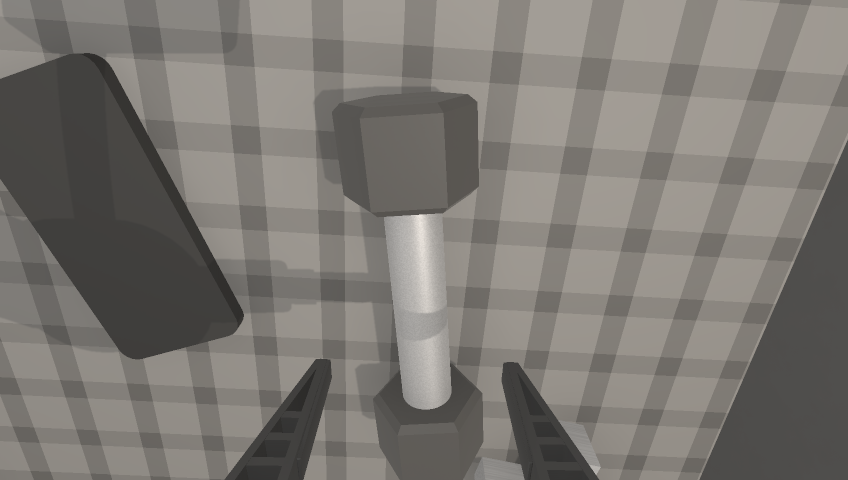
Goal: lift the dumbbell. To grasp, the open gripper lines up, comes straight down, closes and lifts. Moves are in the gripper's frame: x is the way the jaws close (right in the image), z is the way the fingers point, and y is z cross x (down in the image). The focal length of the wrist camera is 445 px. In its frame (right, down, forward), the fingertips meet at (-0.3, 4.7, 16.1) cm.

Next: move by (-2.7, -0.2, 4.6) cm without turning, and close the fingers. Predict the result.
A finger hits the dumbbell on the way in.

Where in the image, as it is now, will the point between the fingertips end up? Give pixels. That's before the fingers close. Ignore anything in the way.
(358, 298)

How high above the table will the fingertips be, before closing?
2.0 cm

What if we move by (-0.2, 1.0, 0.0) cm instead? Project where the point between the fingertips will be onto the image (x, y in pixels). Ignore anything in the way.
(410, 390)

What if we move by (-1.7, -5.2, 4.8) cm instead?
(380, 190)

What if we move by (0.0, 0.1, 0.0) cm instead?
(416, 372)
